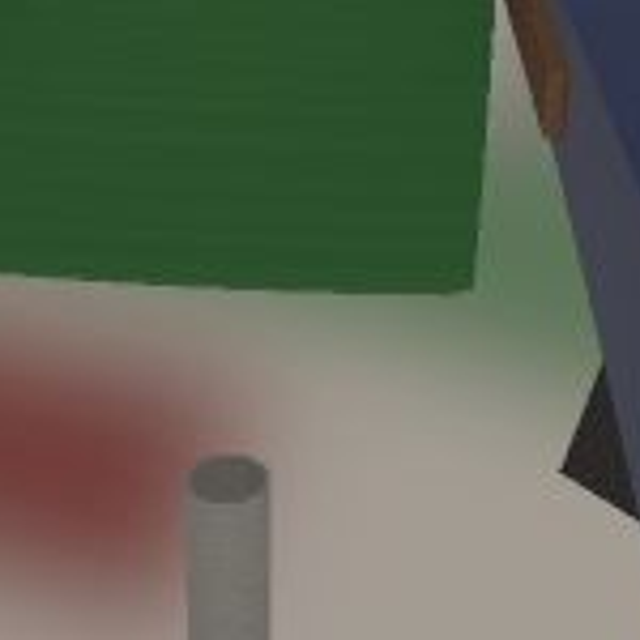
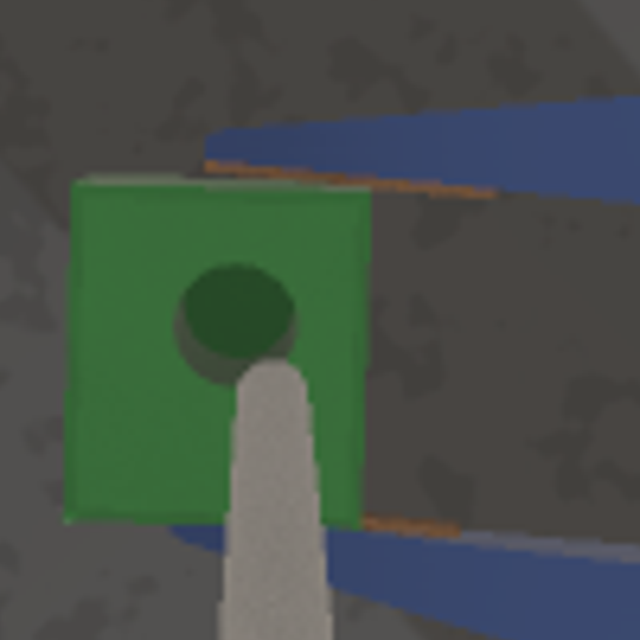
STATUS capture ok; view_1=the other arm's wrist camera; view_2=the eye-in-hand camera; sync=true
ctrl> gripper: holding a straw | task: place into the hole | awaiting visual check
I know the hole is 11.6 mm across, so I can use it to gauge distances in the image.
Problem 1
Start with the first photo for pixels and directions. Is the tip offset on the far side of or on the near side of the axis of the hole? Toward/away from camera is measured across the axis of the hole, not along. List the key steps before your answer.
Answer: Tip at (226, 478), hole at (175, 200)
Gap along the axis ≈ 21.0 mm
Pushed straight in, it lands at (234, 229)
Its miss has a component of 28.1 px to the near side
Scale that way ≈ 7.42 px/mm
Offset = 28.1 / 7.42 = 3.8 mm
=> Near side
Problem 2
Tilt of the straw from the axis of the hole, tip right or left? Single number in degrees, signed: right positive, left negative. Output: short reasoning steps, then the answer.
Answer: Tip at (226, 478)
10 mm back along its center line: (228, 582)
If it were straight, that would be at (223, 582)
The difference has a component of 5.5 px right
At about 14.09 px/mm, that's 5.5 / 14.09 = 0.4 mm
Its rear end leans asin(0.4 / 10) = 2° that way, so its tip points left
=> -2
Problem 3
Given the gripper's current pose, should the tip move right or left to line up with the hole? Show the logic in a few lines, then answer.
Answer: Tip at (226, 478), hole at (175, 200)
Gap along the axis ≈ 21.0 mm
Pushed straight in, it lands at (234, 229)
Its miss has a component of 60.0 px right
Scale that way ≈ 15.36 px/mm
Offset = 60.0 / 15.36 = 3.9 mm
=> Left
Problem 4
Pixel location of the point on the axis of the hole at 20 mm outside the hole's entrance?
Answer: (171, 435)
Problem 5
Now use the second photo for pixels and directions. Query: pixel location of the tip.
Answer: (272, 395)
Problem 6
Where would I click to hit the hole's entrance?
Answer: (235, 325)
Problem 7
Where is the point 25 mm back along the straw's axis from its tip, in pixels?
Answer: (273, 441)
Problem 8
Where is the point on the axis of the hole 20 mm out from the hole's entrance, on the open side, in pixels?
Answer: (232, 344)
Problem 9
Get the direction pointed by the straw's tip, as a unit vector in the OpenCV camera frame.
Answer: [0.05, -0.03, 1.00]
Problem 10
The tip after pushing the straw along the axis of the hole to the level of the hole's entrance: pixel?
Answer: (271, 371)
